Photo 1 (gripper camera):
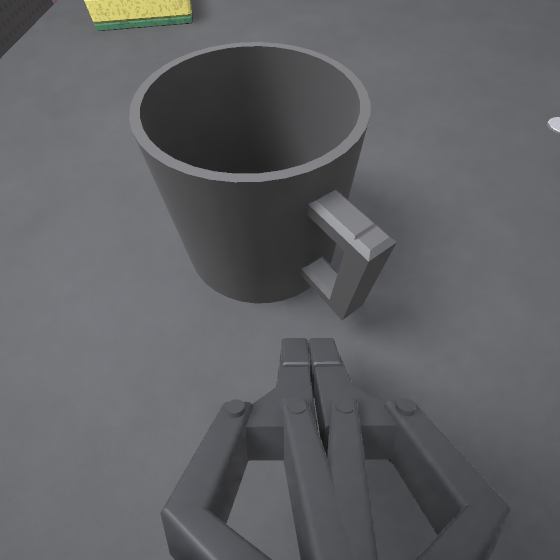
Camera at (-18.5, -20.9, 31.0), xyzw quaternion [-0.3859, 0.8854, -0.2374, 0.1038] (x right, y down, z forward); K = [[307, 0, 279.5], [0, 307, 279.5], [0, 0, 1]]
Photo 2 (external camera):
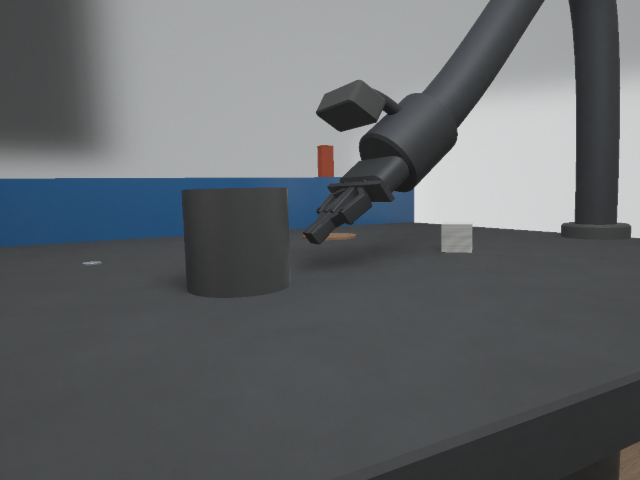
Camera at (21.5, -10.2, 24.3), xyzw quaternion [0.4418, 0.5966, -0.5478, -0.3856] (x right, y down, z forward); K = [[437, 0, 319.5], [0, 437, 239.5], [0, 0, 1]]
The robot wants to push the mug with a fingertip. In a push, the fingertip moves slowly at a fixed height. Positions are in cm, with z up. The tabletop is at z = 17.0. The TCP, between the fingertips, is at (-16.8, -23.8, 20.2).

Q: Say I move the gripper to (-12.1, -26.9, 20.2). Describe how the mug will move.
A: It slides along with almost no turn.

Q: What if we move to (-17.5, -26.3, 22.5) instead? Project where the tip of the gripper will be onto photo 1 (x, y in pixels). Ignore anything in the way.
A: (383, 294)

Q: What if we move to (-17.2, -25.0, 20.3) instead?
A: (337, 339)

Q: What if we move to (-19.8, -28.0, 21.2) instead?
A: (459, 327)
